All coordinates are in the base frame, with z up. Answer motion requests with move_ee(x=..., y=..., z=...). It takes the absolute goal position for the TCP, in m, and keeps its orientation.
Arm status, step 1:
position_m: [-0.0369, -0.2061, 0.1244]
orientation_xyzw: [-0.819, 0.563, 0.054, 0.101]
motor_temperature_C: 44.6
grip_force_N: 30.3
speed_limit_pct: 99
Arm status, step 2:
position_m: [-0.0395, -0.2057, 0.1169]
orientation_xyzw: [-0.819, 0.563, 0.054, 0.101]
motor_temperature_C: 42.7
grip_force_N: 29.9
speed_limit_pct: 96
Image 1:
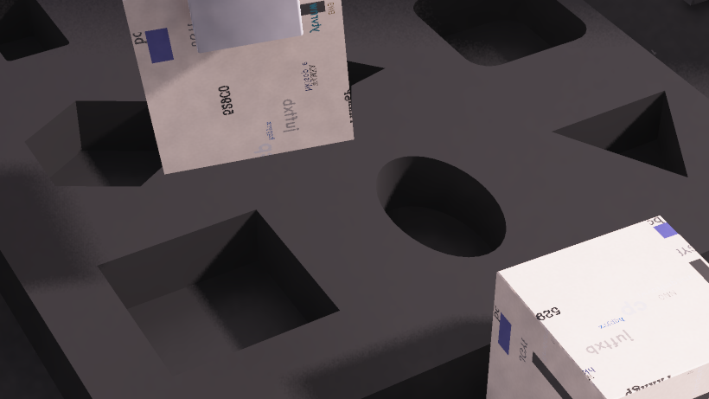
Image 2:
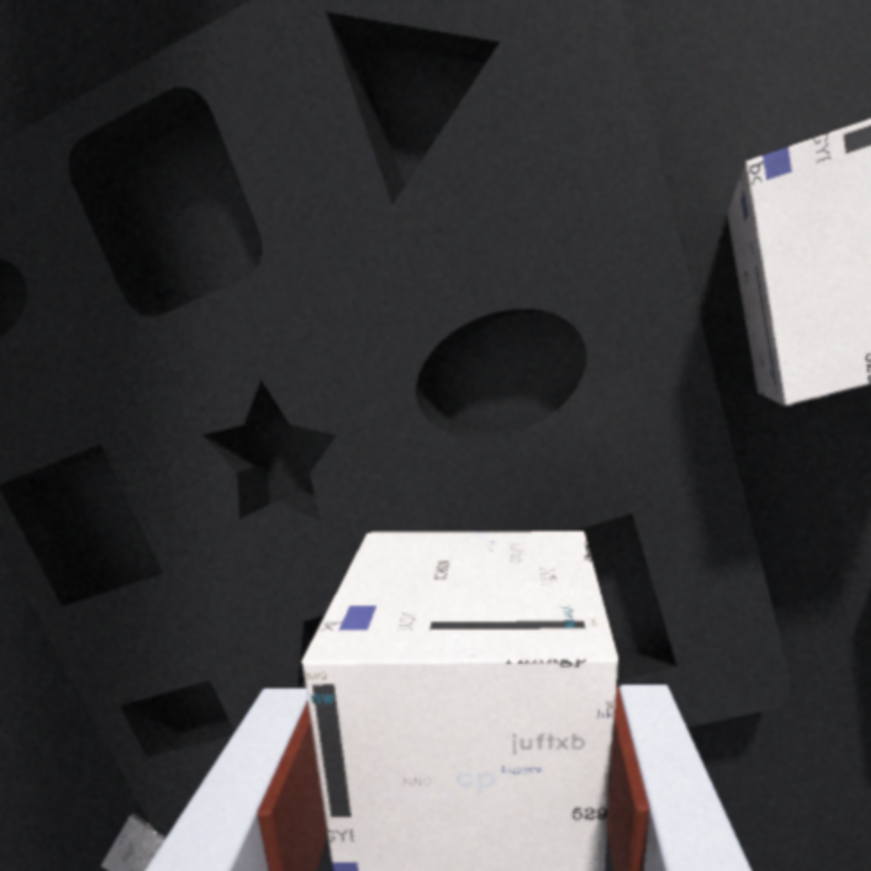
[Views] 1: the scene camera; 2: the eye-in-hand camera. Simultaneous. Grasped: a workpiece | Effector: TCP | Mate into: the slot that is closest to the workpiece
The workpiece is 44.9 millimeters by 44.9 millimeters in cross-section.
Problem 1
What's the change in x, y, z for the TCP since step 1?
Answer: [-0.0026, 0.0004, -0.0075]
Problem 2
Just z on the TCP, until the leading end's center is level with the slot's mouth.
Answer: move_ee(x=-0.0395, y=-0.2057, z=0.0680)
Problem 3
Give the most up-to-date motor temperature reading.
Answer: 42.7 C
